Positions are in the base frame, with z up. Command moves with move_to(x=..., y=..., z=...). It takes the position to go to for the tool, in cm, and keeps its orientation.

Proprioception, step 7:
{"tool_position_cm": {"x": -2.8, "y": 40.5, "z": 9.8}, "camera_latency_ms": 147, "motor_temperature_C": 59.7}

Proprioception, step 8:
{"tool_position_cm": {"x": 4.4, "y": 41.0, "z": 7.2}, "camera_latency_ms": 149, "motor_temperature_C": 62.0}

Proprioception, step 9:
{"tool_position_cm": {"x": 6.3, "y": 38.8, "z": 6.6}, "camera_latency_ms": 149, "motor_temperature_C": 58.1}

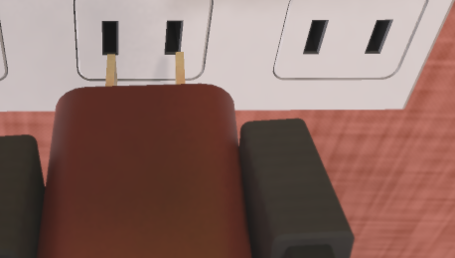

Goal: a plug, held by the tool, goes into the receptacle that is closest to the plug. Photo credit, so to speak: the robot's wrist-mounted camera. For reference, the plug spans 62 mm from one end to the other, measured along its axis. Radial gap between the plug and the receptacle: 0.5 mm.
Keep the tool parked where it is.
move_to(x=6.3, y=38.8, z=6.6)
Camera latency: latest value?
149 ms
